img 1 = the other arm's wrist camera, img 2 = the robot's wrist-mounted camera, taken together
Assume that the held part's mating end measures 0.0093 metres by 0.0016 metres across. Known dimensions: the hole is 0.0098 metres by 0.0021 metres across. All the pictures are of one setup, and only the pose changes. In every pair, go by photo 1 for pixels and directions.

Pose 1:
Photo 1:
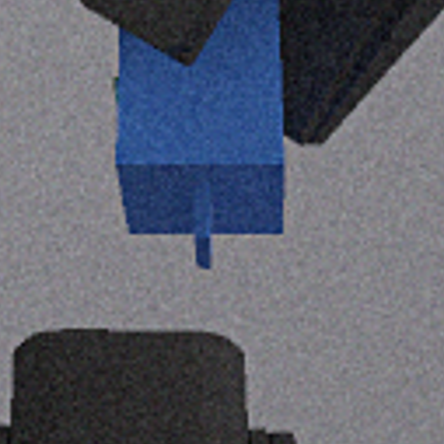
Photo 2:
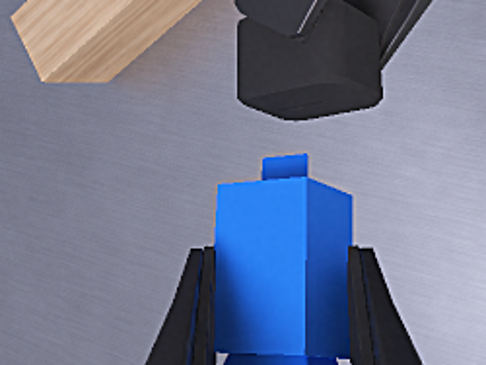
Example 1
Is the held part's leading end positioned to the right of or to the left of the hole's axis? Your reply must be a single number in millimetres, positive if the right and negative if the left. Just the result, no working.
8.5
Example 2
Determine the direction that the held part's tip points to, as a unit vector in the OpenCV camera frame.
[-0.05, 0.82, -0.58]

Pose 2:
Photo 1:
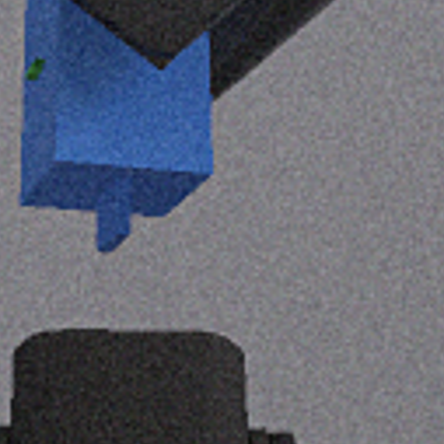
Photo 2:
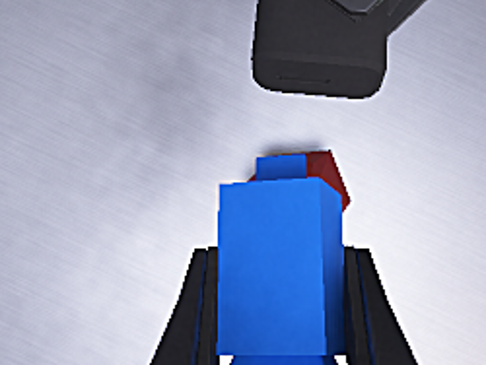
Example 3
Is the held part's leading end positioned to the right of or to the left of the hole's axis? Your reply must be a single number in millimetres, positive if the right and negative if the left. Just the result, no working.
-0.7
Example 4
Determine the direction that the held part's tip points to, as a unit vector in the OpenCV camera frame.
[-0.02, 0.89, -0.46]

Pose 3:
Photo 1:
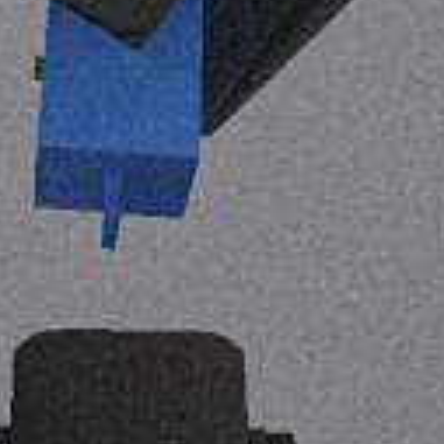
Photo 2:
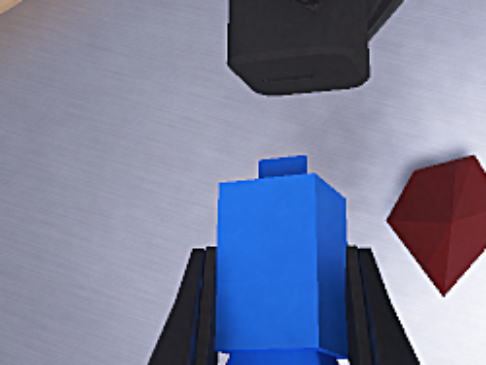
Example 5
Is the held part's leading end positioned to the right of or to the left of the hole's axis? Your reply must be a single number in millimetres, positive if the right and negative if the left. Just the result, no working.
-1.0
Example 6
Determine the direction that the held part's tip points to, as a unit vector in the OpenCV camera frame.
[-0.07, 0.84, -0.54]

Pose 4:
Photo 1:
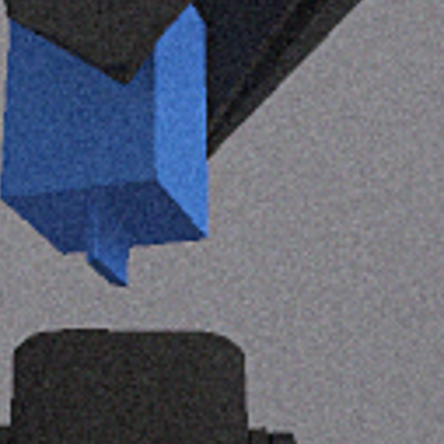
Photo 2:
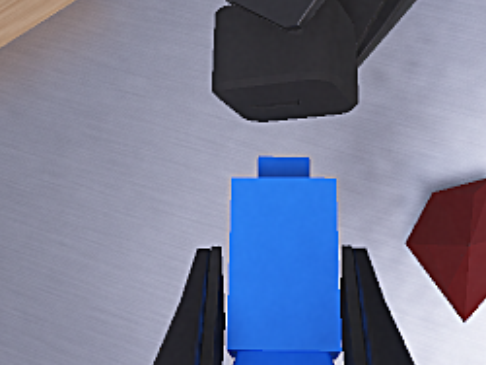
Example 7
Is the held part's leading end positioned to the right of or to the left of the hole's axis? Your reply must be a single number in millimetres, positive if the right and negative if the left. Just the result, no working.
-1.4
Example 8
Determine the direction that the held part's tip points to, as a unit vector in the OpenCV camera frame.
[-0.03, 0.84, -0.54]

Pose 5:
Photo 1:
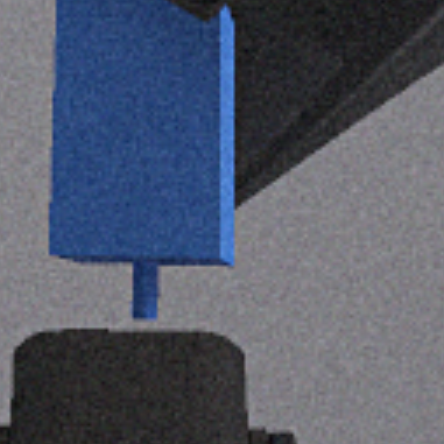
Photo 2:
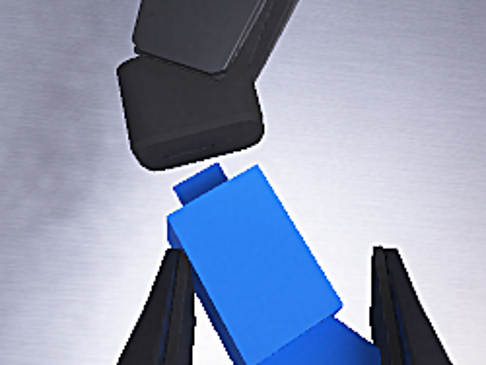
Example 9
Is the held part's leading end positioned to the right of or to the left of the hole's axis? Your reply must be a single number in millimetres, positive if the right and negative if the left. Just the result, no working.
2.5
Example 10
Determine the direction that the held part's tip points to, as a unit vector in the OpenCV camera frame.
[-0.03, 0.96, -0.28]

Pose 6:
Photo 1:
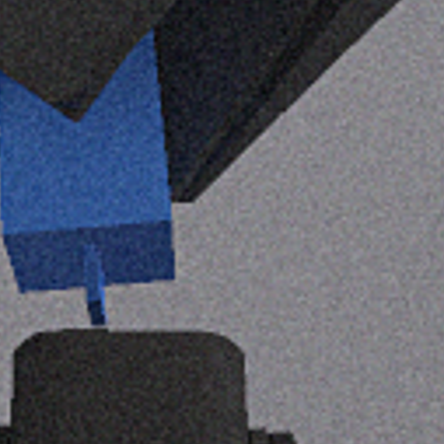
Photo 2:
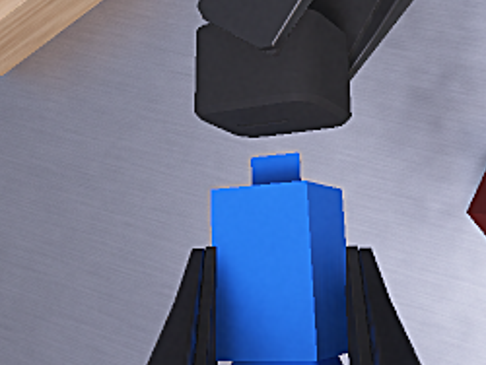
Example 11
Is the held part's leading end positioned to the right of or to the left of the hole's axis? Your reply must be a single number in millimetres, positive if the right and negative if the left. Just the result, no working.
-2.4
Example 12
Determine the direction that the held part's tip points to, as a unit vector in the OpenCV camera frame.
[0.06, 0.83, -0.56]
